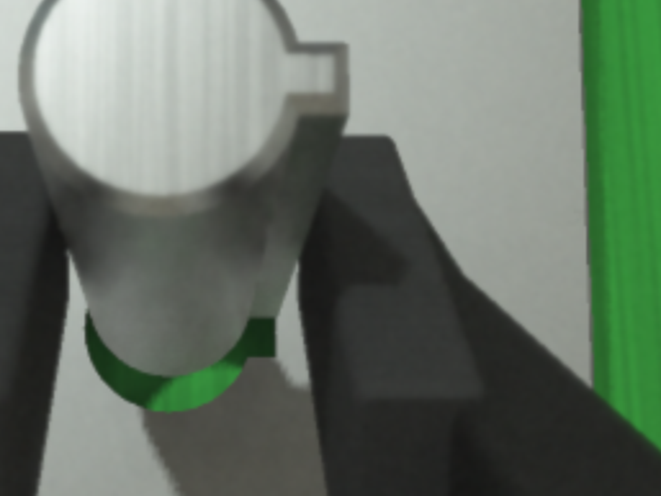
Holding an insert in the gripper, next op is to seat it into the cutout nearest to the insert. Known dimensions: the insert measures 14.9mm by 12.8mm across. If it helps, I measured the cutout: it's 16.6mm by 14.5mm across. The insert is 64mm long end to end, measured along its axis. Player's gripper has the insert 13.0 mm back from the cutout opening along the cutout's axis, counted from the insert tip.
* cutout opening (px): (168, 328)
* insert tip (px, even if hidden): (170, 297)
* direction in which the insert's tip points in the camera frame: [-0.06, 0.16, 0.99]
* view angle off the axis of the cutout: 8°
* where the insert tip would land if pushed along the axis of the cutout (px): (170, 321)
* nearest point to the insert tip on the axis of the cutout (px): (168, 304)

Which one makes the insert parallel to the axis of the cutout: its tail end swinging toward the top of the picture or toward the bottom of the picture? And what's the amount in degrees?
0°

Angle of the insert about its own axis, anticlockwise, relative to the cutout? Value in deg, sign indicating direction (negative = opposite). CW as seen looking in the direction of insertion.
0
